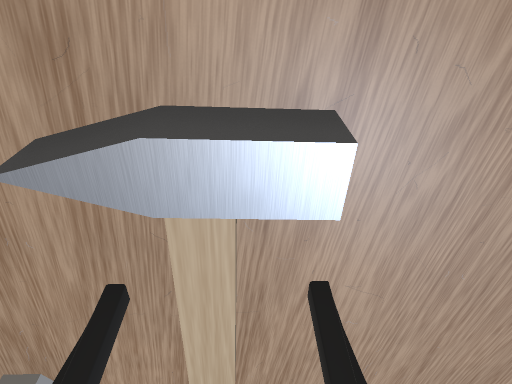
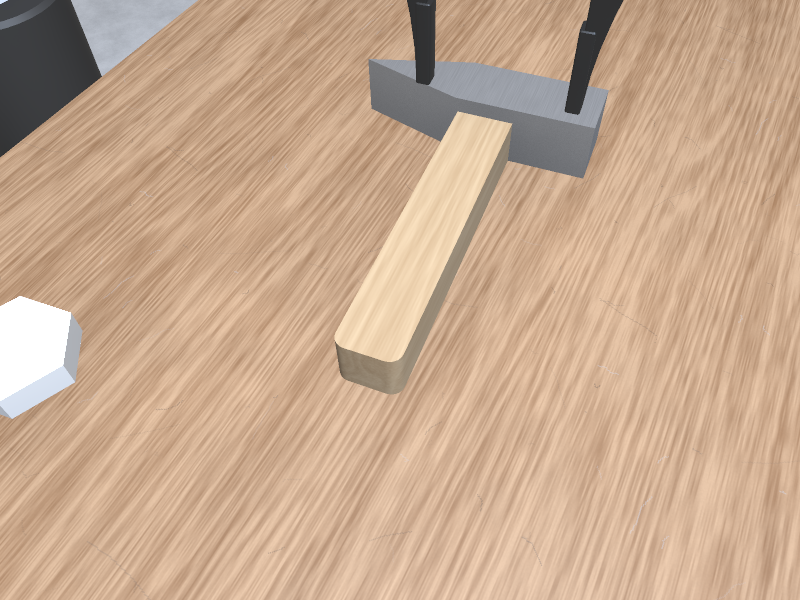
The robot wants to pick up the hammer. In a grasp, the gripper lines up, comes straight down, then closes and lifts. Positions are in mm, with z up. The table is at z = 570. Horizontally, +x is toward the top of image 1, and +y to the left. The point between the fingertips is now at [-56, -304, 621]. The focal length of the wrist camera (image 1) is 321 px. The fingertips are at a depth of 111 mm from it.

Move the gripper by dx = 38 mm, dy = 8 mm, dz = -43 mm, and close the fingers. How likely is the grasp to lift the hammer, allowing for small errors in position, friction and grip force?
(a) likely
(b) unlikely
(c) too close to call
b

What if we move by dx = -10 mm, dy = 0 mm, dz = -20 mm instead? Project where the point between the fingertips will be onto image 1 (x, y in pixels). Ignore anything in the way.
[223, 266]

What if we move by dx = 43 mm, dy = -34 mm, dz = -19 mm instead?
[318, 152]
